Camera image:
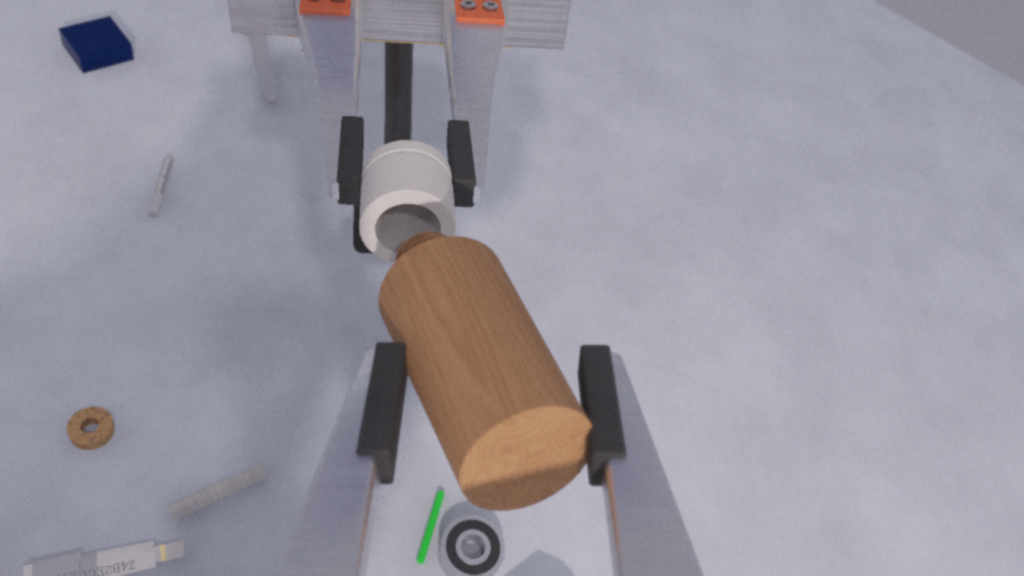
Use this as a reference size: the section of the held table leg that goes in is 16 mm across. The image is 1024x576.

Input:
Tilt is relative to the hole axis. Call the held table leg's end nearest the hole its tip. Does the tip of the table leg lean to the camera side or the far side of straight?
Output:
It leans to the far side, by 7°.

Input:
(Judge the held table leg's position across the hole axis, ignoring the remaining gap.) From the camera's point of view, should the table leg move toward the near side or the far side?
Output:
Toward the near side.

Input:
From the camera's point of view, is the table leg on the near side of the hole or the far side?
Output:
The far side.

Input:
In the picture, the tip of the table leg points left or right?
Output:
left

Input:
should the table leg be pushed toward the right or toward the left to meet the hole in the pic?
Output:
toward the left

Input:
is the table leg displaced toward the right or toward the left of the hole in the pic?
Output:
toward the right

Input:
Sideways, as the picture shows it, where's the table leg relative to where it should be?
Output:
Too far right
